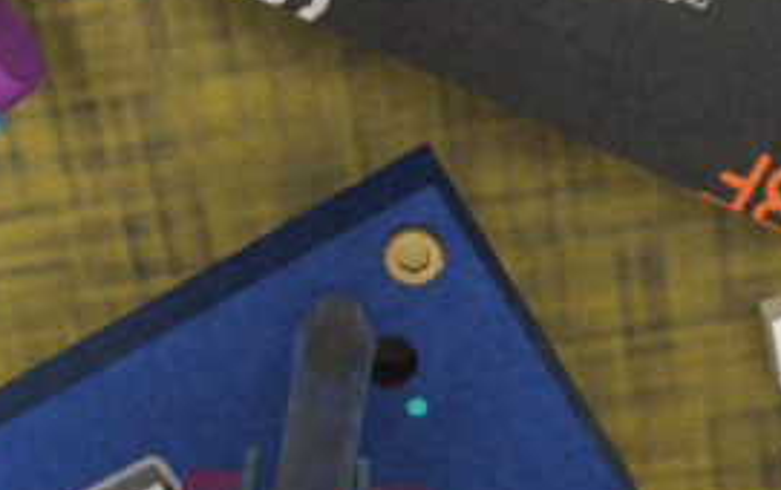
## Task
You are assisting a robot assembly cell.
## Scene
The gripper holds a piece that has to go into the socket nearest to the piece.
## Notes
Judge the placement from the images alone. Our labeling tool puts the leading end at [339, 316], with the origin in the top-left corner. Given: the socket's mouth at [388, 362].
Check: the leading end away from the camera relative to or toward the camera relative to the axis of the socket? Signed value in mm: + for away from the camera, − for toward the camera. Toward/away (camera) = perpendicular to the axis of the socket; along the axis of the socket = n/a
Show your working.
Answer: Leading end at [339, 316], socket at [388, 362]
Gap along the axis ≈ 3.5 mm
Pushed straight in, it lands at [339, 303]
Its miss has a component of 57.5 px toward the camera
Scale that way ≈ 8.54 px/mm
Offset = 57.5 / 8.54 = 6.7 mm
Answer: -6.7
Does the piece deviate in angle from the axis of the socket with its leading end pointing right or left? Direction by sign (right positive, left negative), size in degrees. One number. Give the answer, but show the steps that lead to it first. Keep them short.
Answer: Leading end at [339, 316]
30 mm back along its center line: [319, 451]
If it were straight, that would be at [332, 453]
The difference has a component of 13.3 px left
At about 11.7 px/mm, that's 13.3 / 11.7 = 1.1 mm
Its rear end leans asin(1.1 / 30) = 2° that way, so its leading end points right
Answer: 2
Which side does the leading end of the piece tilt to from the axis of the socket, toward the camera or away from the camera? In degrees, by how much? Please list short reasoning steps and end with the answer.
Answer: Leading end at [339, 316]
30 mm back along its center line: [319, 451]
If it were straight, that would be at [332, 453]
The difference has a component of 0.8 px toward the camera
At about 10.39 px/mm, that's 0.8 / 10.39 = 0.1 mm
Its rear end leans asin(0.1 / 30) = 0° that way
Answer: 0 degrees
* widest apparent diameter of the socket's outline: 57 px
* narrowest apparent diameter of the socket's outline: 51 px
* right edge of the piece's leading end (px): [364, 317]
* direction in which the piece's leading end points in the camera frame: [0.13, -0.35, 0.93]
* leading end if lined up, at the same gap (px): [389, 376]
